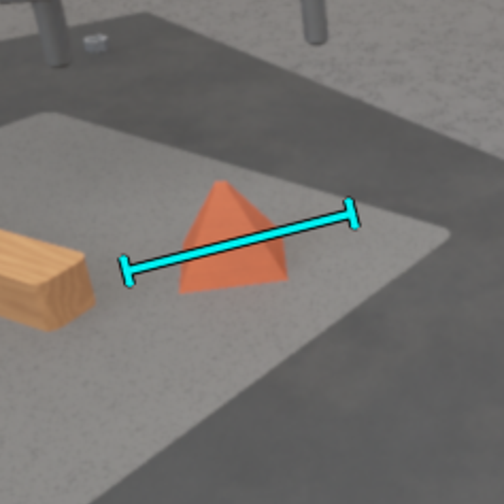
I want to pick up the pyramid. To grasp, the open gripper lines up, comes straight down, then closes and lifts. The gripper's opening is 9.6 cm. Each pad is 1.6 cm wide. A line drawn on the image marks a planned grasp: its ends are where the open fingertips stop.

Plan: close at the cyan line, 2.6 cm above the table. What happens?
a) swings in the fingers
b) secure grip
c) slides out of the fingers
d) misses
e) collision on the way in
d
